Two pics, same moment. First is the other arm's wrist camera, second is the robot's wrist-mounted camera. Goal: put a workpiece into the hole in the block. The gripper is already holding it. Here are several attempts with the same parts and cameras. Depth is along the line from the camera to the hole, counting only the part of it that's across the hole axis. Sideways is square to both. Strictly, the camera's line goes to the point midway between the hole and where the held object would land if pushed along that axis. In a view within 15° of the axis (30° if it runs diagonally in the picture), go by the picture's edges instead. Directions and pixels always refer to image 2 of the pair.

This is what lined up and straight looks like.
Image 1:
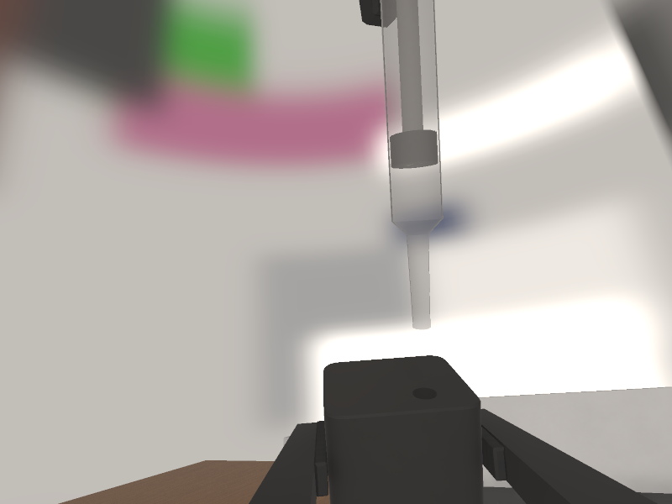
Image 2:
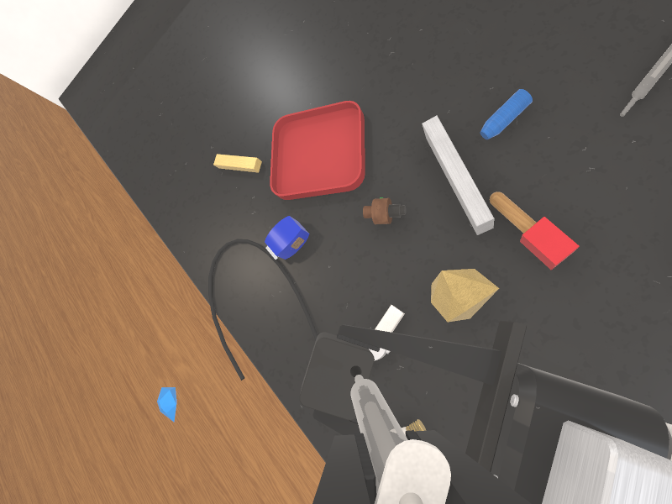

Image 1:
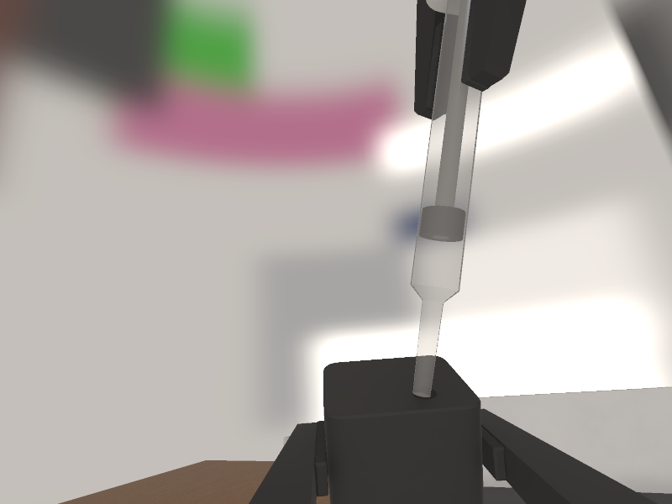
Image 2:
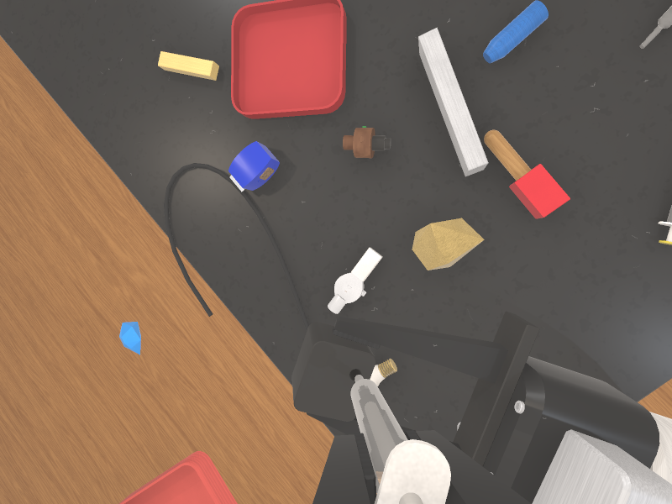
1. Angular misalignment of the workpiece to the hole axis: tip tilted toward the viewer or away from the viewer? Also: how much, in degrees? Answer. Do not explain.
17° away

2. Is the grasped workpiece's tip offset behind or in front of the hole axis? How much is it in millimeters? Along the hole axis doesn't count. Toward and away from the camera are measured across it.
2 mm behind
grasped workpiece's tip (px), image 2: [358, 379]
